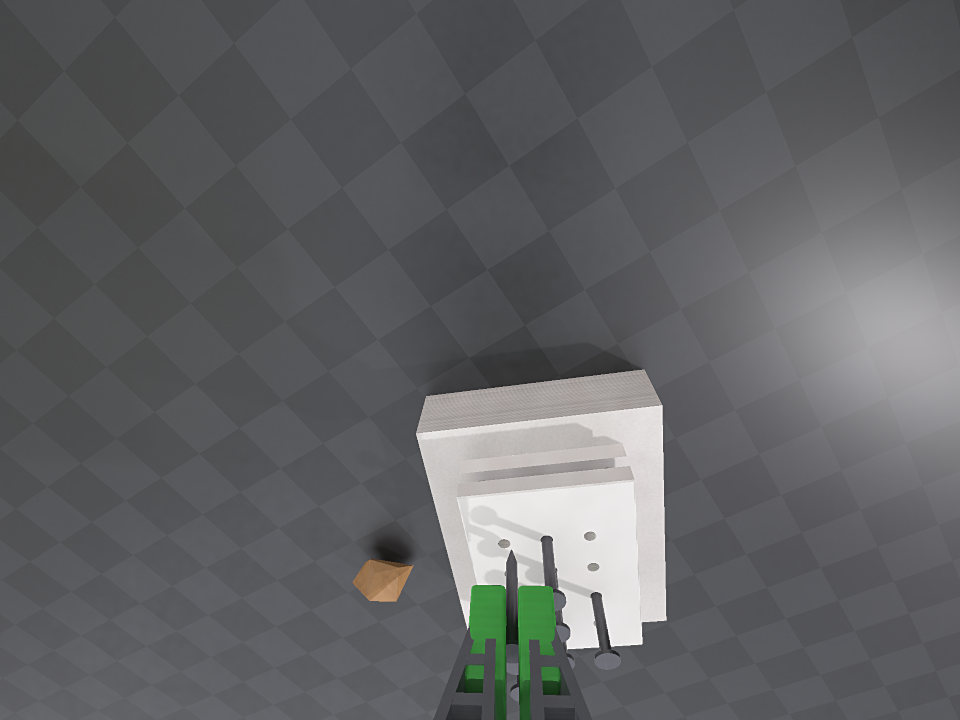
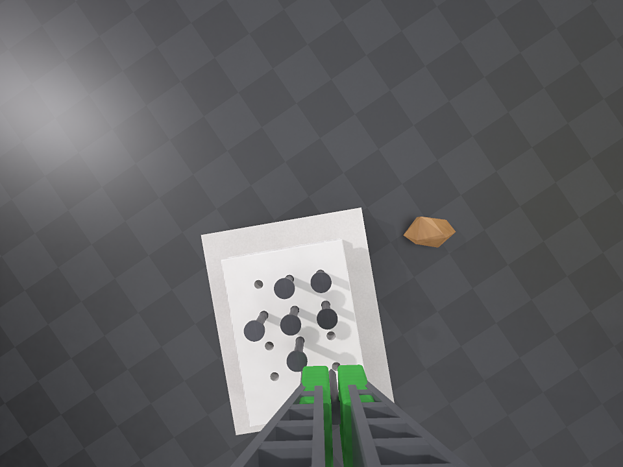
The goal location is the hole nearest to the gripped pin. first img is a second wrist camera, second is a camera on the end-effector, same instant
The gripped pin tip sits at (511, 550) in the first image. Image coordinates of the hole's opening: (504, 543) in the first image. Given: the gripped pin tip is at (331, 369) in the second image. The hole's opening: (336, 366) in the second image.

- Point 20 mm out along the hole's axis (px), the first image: (503, 608)
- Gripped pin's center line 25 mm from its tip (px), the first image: (512, 636)
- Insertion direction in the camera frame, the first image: [0.05, -0.45, 0.89]
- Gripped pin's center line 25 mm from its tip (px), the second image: (334, 405)
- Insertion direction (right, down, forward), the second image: [0.02, -0.02, 1.00]
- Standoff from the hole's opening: 2.2 mm
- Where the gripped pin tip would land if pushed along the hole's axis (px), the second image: (330, 366)
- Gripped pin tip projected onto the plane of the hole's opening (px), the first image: (511, 543)
